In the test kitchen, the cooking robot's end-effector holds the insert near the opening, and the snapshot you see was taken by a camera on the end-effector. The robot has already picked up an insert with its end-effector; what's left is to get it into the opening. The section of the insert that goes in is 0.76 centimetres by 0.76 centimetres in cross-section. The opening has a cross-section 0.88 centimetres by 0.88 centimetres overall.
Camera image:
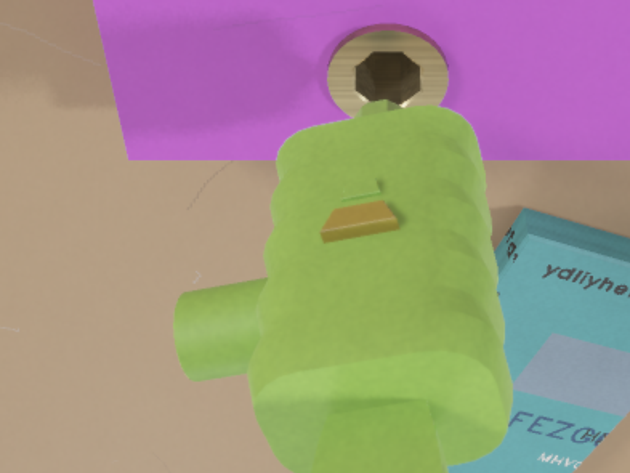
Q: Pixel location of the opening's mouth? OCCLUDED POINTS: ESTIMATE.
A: (387, 80)
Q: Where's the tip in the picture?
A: (382, 120)
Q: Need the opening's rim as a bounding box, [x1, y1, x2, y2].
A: [354, 53, 421, 106]
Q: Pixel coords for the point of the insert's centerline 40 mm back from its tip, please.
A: (381, 385)
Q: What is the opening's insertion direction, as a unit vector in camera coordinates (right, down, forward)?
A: [0.00, -0.63, 0.78]
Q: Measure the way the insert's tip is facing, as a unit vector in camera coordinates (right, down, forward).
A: [-0.01, -0.59, 0.81]
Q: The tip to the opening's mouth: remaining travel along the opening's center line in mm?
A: 10.0 mm
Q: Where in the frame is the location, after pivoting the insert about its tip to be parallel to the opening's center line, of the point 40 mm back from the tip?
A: (379, 398)
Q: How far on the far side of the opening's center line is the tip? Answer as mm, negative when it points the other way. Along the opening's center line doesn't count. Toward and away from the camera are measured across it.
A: -1.5
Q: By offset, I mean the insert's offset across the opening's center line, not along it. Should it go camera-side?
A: No.
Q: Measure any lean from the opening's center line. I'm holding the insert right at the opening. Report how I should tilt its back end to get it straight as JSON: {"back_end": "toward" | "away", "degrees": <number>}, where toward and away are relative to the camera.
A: {"back_end": "away", "degrees": 3}
